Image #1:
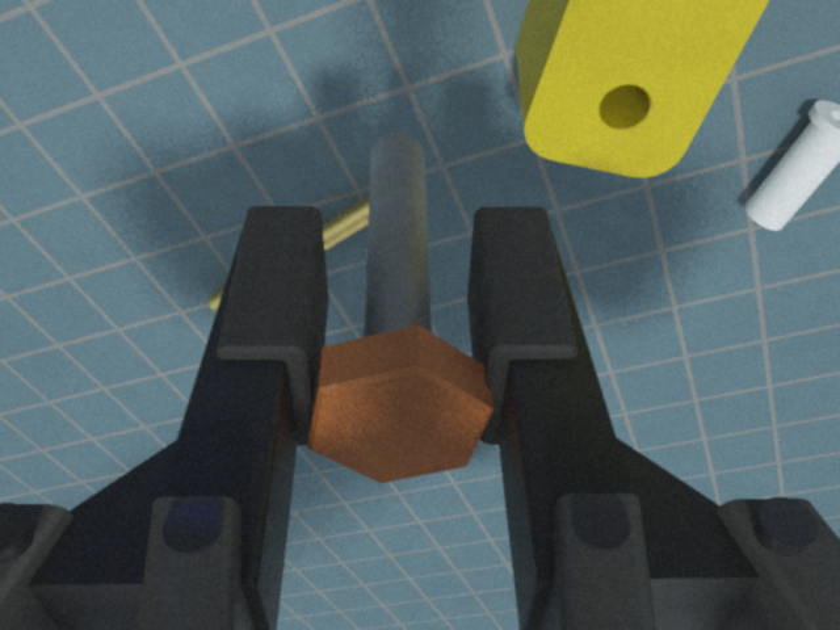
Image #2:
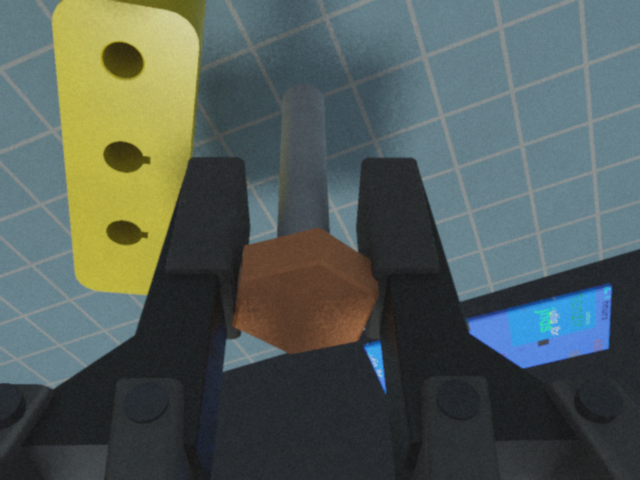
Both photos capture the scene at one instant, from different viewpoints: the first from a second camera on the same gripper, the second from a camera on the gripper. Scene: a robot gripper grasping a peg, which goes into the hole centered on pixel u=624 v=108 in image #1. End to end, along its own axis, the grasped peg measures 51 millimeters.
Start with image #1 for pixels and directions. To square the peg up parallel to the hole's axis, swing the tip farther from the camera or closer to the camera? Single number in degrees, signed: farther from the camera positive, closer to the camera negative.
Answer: 0
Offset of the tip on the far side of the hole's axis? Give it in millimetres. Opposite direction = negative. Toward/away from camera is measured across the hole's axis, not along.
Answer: -7
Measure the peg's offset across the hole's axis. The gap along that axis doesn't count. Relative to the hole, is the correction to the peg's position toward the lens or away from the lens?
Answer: Away from the lens
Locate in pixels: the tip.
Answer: (397, 155)
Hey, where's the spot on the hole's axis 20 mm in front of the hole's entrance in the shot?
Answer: (644, 181)
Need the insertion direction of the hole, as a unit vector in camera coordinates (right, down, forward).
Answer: [0.04, -0.72, 0.69]
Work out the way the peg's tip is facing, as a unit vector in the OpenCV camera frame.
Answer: [-0.02, -0.71, 0.70]
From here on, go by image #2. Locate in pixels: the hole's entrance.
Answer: (122, 61)
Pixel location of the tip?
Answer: (303, 102)
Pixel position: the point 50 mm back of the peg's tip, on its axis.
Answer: (303, 304)
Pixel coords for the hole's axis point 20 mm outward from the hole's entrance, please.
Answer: (105, 114)
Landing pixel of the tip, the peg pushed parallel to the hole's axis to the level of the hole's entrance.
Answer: (298, 60)
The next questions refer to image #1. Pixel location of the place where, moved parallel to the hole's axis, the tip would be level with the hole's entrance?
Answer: (403, 97)
